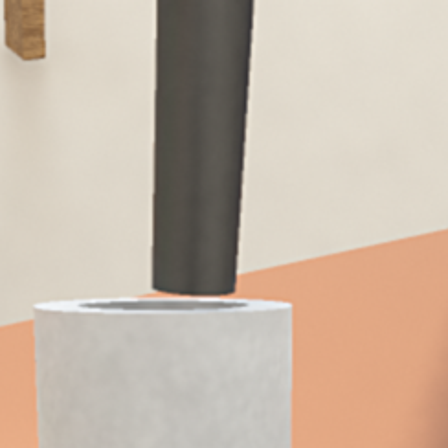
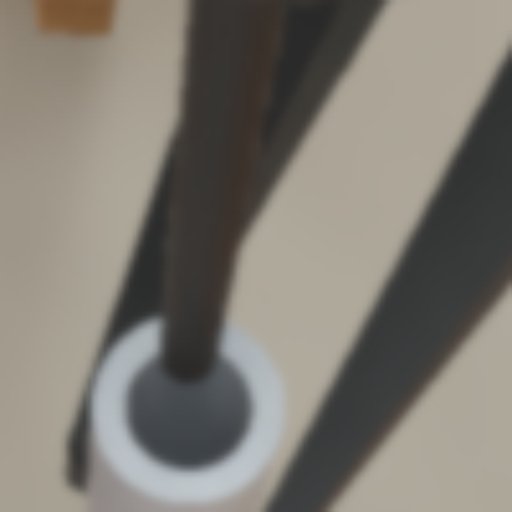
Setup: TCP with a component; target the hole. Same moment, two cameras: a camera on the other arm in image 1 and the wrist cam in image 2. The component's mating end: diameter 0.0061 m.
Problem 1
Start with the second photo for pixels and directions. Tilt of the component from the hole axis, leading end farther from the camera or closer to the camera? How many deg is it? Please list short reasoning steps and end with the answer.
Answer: If it were straight, the component would be seen about 21° from end-on
It's seen about 28° from end-on
Its back end leans 28 - 21 = 7° farther from the camera, so its leading end points closer to the camera
=> Closer, 7°

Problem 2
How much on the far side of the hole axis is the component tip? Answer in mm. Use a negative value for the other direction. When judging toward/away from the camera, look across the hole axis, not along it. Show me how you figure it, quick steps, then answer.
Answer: The second photo: leading end at (188, 355), hole at (188, 408)
The first photo: leading end at (193, 289), hole at (163, 304)
Let g be the gap along the axis, d the offset away from the second photo's camera, and s the offset to the right in the second photo
s ≈ -0.8 mm
In the second photo it looks 4.0 mm out along the axis: 0.33 g + 0.94 d + 0.01 s = 4.0
In the first photo it looks 0.9 mm out along the axis: 1.0 g - 0.06 d - 0.01 s = 0.9
Solving: g = 1.1 mm, d = 3.9 mm
=> 3.9
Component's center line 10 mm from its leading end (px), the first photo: (201, 107)
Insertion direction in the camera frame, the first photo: [0.00, 0.97, 0.22]
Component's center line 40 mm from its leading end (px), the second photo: (230, 50)
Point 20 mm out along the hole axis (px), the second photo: (206, 314)
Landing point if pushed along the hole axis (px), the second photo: (187, 360)
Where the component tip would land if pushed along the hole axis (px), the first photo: (193, 308)
